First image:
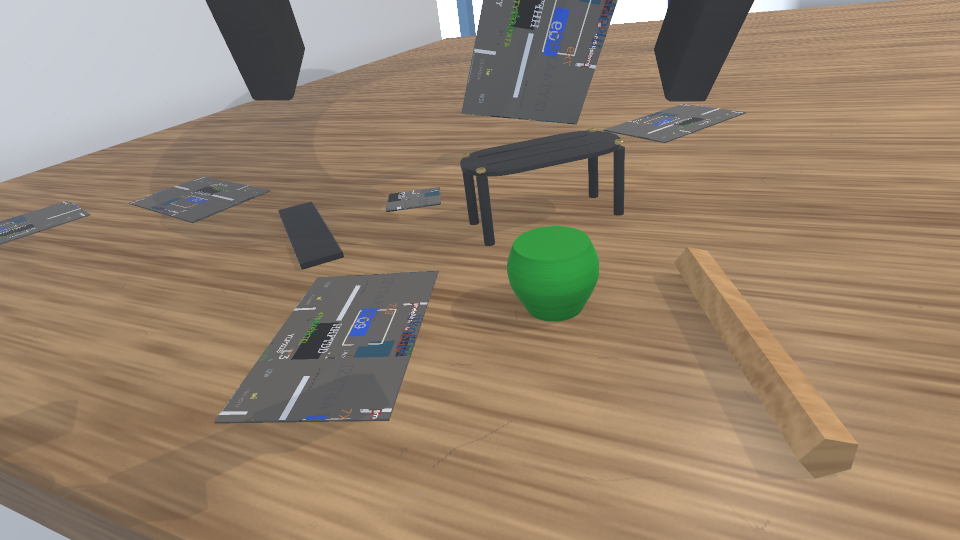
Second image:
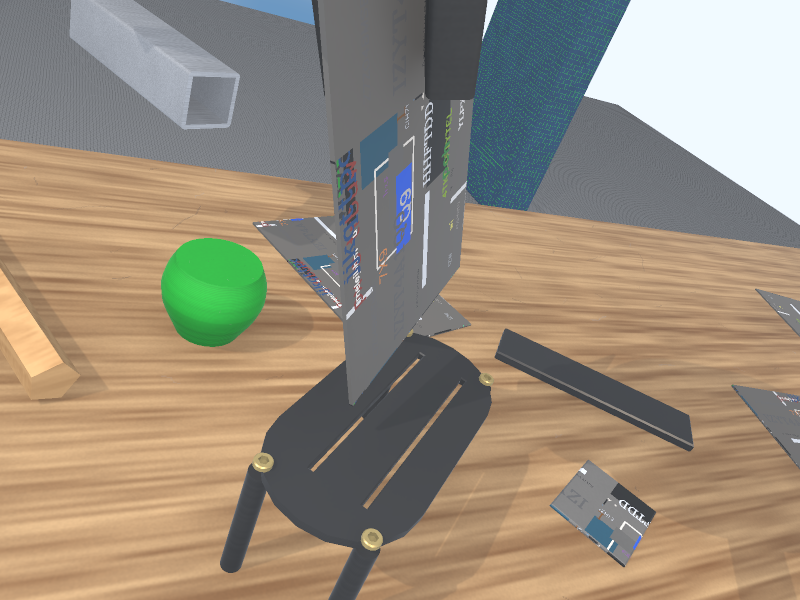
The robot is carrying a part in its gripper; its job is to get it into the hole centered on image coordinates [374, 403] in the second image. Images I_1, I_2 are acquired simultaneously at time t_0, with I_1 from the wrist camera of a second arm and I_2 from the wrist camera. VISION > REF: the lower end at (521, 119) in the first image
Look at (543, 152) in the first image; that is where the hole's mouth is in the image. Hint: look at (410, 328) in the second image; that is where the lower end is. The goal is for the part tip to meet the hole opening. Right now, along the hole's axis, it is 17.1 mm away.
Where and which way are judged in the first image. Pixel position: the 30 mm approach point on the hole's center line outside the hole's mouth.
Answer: (539, 83)
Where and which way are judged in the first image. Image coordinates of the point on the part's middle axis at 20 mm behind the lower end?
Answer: (533, 72)
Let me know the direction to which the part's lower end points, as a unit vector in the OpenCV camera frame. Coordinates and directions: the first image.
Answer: [-0.20, 0.79, 0.58]
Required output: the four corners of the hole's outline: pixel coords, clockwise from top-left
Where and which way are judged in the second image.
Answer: (418, 354), (422, 356), (316, 467), (311, 464)
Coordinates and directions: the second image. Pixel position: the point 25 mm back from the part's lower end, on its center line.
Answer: (412, 243)
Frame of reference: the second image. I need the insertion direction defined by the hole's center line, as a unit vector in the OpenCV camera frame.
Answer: [-0.32, 0.79, 0.52]
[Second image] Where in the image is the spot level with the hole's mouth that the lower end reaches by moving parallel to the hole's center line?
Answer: (388, 380)
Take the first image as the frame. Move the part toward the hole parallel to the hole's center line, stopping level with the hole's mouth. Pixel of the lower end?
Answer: (524, 157)
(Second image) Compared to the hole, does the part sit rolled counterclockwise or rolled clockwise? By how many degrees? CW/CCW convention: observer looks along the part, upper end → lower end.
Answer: counterclockwise, 1°
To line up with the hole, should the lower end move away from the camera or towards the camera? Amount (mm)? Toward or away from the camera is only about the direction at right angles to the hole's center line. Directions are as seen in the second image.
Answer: towards, 10.0 mm
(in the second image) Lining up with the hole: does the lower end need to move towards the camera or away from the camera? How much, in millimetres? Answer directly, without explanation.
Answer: towards, 10.0 mm
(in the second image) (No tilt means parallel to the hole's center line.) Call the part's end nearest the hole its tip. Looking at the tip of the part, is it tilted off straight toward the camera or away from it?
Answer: Away
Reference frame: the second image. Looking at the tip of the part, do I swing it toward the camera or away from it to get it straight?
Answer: Toward
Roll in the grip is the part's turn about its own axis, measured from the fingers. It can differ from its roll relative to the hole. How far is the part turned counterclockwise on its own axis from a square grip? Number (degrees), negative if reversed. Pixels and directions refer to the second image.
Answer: -29
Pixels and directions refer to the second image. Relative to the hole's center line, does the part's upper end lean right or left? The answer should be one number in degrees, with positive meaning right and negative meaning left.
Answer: -16
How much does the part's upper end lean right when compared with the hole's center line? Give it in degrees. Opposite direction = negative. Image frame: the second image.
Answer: -16
